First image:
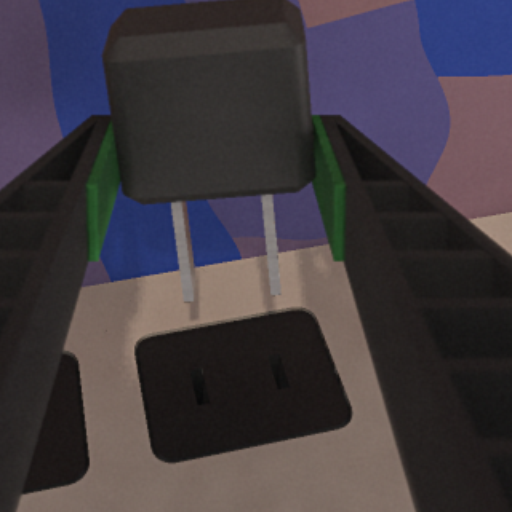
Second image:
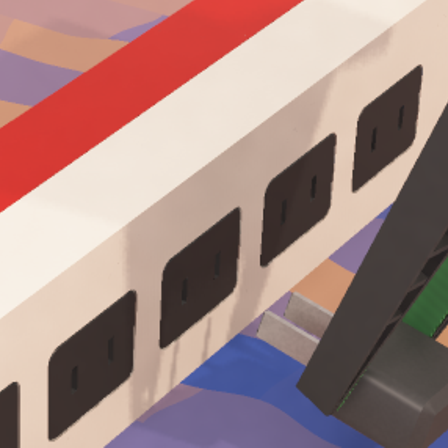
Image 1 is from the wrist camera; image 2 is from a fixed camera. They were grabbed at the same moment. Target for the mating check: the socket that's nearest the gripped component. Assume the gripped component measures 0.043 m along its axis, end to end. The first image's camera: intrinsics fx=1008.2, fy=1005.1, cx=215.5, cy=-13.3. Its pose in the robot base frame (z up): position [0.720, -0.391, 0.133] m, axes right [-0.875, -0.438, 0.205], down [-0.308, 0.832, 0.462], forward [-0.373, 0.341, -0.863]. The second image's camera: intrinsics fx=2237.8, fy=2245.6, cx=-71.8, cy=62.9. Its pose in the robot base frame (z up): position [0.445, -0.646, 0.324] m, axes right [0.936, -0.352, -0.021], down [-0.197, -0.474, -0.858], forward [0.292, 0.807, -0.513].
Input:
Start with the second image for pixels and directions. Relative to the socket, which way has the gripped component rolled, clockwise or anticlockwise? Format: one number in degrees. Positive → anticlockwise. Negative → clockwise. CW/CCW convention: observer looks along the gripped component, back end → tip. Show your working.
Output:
Across its tip, its midline runs from (270, 324) to (279, 300)
Matched to the socket, that would run from (271, 323) to (277, 302)
So it's rolled about 12° clockwise
Answer: -12
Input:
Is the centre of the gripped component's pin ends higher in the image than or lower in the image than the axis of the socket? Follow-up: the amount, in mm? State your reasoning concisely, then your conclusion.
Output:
Tip at (274, 312), socket at (201, 278)
Gap along the axis ≈ 19.2 mm
Pushed straight in, it lands at (202, 279)
Its miss has a component of 0.4 px toward the bottom of the picture
Scale that way ≈ 4.49 px/mm
Offset = 0.4 / 4.49 = 0.1 mm
Answer: Lower, 0.1 mm
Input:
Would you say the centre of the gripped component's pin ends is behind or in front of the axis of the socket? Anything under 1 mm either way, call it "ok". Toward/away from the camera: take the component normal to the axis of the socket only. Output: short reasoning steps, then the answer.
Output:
The second image: tip at (274, 312), socket at (201, 278)
The first image: tip at (232, 286), socket at (239, 378)
Let g be the gap along the axis, d the offset away from the second image's camera, and s the offset downward in the second image
s ≈ 0.1 mm
In the second image it looks 17.6 mm out along the axis: 0.9 g + 0.44 d = 17.6
In the first image it looks -0.6 mm across the axis (right is positive): -0.87 d + 0.49 s = -0.6
Solving: g = 19.2 mm, d = 0.7 mm
Answer: ok
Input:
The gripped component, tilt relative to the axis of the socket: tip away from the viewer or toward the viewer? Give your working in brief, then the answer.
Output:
If it were straight, the gripped component would be seen about 66° from end-on
It's seen about 74° from end-on
Its back end leans 74 - 66 = 8° away from the viewer, so its tip points toward the viewer
Answer: Toward
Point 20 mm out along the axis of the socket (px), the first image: (236, 285)
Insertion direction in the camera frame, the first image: [0.03, 0.88, 0.48]
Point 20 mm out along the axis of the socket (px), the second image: (276, 313)
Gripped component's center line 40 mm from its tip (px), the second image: (434, 407)
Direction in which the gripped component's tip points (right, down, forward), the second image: [-0.77, -0.45, 0.46]
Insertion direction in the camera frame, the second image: [-0.76, -0.32, 0.57]
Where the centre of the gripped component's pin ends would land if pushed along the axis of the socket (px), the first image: (235, 376)
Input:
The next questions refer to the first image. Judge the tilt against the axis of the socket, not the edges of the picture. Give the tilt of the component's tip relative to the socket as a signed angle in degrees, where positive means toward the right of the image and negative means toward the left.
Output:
+4°
